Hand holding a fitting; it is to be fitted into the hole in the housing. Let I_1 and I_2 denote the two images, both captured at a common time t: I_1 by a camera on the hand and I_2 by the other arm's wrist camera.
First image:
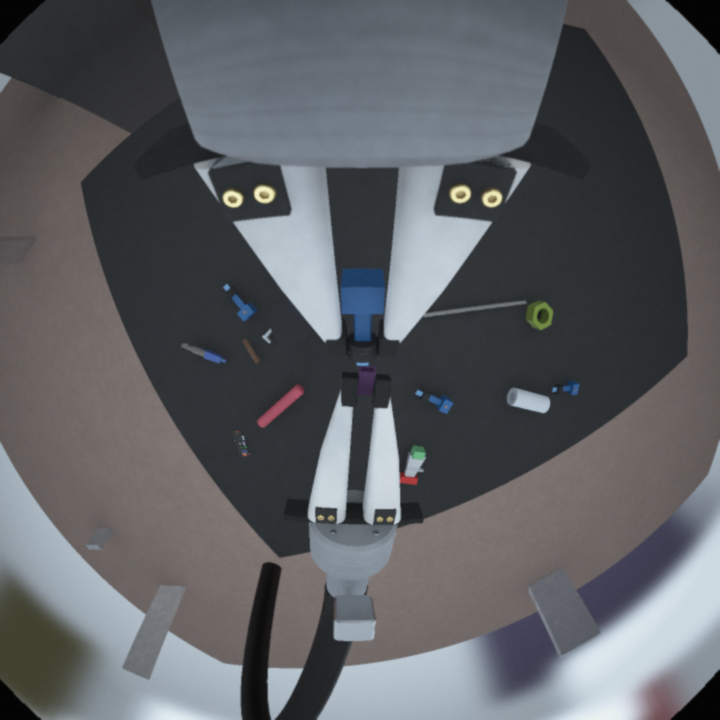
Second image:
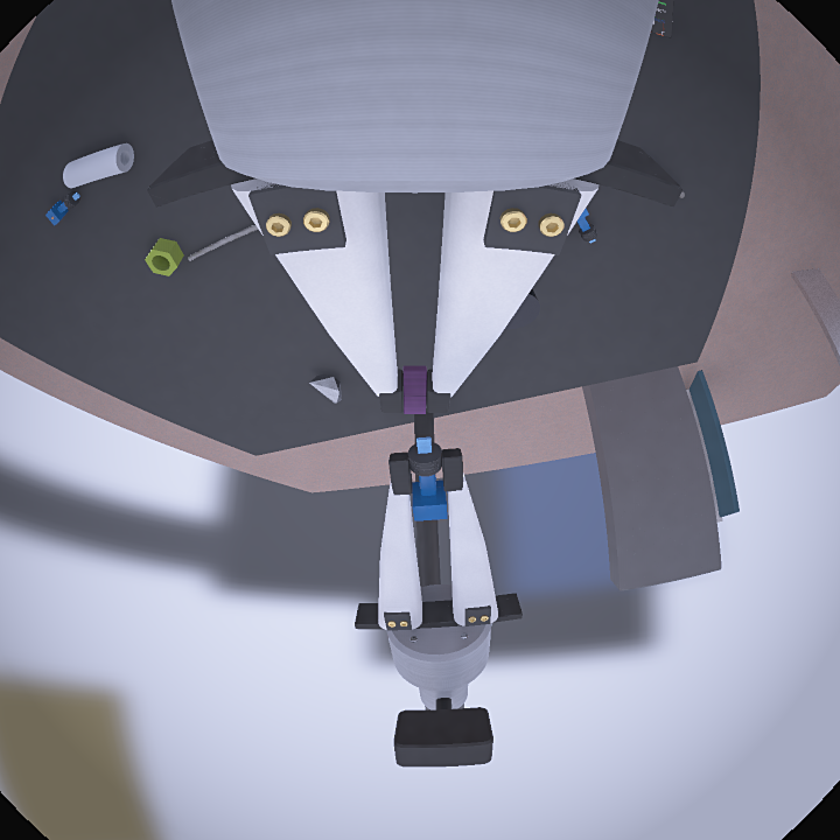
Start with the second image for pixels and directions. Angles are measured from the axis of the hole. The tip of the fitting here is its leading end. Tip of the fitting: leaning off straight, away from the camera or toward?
Toward
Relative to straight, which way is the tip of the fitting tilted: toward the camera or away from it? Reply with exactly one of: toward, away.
toward
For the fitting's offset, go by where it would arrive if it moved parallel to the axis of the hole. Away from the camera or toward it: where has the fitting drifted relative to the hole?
Toward it
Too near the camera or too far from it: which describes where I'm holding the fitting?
Too near the camera.
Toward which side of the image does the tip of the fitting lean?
Left
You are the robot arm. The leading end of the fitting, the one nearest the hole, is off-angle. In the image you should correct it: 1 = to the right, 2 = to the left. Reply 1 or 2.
1
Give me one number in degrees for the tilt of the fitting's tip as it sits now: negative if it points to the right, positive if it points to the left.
+5°
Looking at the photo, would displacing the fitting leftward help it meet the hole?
Yes
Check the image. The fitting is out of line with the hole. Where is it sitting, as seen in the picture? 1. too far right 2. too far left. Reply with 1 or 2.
1
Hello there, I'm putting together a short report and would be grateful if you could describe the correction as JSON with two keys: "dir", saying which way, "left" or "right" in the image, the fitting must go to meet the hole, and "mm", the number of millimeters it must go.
{"dir": "left", "mm": 4.5}
